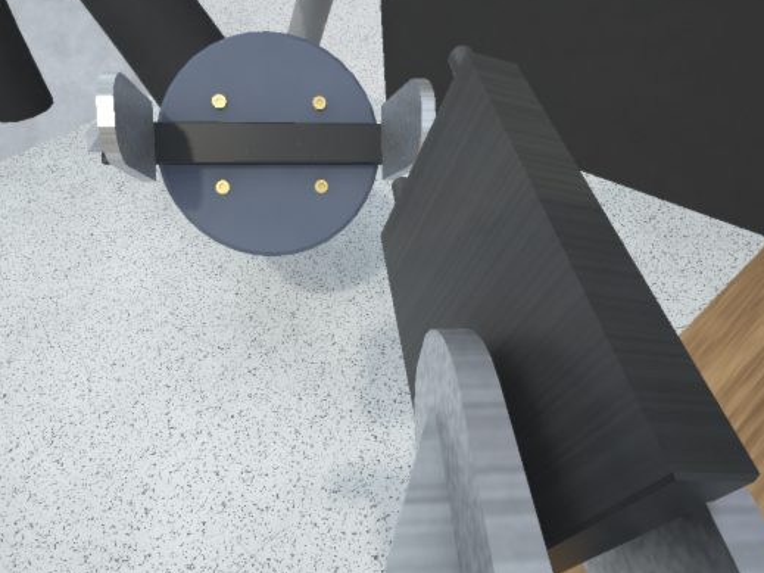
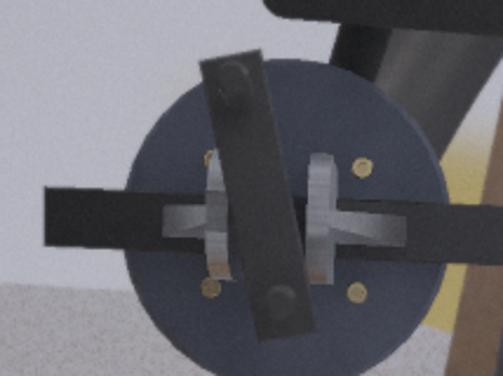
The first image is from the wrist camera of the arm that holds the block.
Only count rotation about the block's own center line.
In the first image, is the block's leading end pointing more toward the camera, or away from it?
away
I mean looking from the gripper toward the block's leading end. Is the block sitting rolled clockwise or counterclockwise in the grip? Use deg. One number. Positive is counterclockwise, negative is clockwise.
-13.9
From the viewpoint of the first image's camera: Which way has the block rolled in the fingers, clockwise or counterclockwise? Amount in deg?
13.9° clockwise
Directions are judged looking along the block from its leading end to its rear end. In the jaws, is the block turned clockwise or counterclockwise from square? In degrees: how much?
13.9° counterclockwise
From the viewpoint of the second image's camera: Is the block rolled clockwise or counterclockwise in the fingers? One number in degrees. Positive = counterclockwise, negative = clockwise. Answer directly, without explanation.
13.9
